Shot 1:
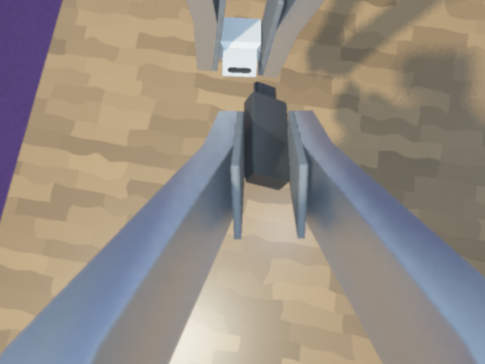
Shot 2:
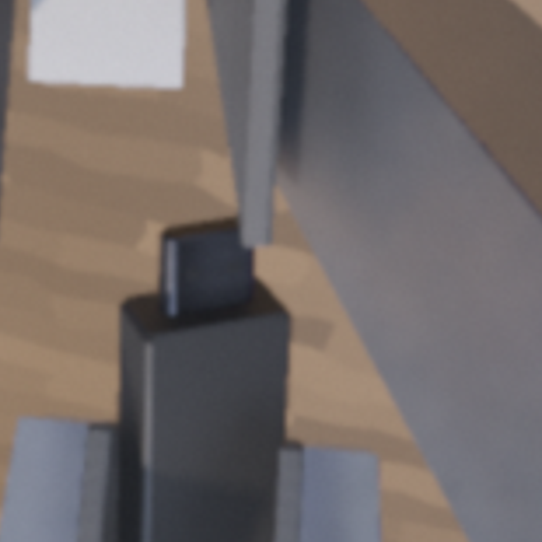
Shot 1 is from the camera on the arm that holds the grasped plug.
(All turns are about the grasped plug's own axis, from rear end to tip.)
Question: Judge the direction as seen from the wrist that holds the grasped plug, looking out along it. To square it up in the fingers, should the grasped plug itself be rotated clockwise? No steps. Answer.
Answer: no
